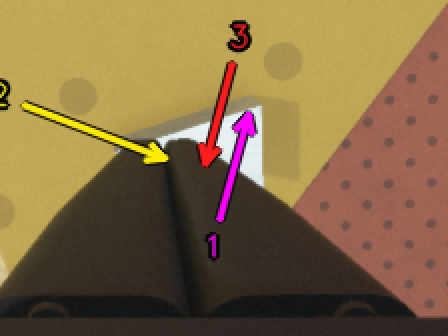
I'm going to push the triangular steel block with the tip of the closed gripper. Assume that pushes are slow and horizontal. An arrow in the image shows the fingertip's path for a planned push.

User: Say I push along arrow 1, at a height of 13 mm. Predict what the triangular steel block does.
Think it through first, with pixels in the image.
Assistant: The push goes from (220, 219) to (248, 115).
In the image, it goes mostly up.
The center of mass is at (209, 141).
The push's line passes right of the center of mass.
Pushing up, right of the center of mass, turns it counterclockwise.
Answer: It slides, and turns counterclockwise by about 60° (seen from above).
